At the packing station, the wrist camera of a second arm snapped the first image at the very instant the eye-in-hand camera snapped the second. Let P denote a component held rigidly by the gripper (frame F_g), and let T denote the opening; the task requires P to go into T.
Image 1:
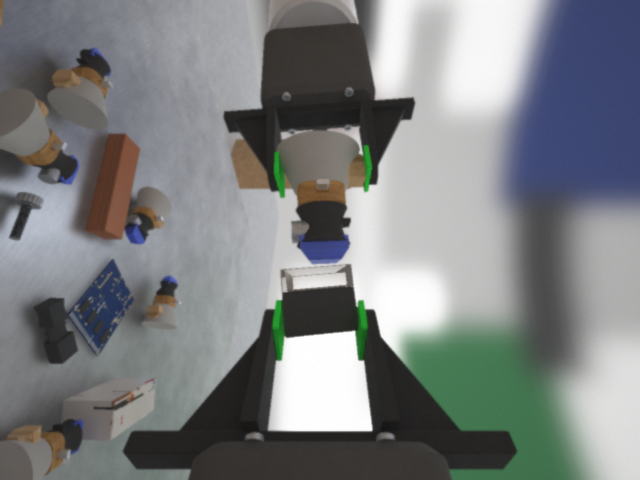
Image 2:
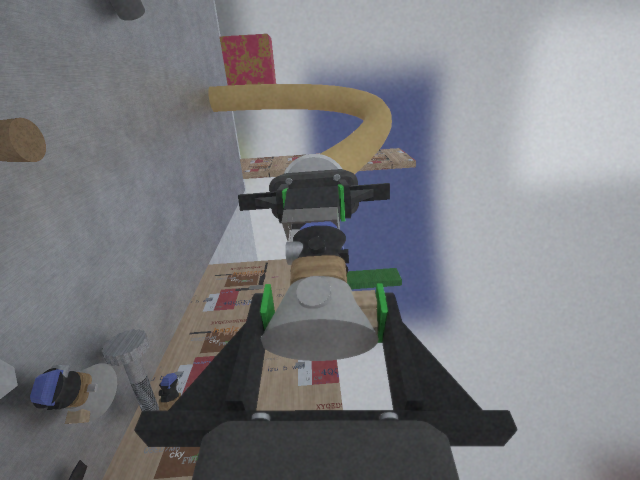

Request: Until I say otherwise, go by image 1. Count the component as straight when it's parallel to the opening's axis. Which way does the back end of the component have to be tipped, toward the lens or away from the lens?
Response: Toward the lens
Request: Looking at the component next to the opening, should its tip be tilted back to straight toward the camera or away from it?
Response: Its tip should be tilted back away from the camera.
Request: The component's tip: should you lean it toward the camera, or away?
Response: away
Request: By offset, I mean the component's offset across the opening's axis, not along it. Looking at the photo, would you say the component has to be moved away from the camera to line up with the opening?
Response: No
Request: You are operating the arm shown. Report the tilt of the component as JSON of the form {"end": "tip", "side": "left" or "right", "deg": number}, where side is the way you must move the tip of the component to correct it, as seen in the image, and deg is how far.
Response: {"end": "tip", "side": "right", "deg": 2}
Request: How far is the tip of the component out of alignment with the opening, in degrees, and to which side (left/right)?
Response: 2 degrees, left
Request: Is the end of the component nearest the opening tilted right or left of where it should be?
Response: left
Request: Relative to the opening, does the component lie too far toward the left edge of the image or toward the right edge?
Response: It lies too far toward the right edge.
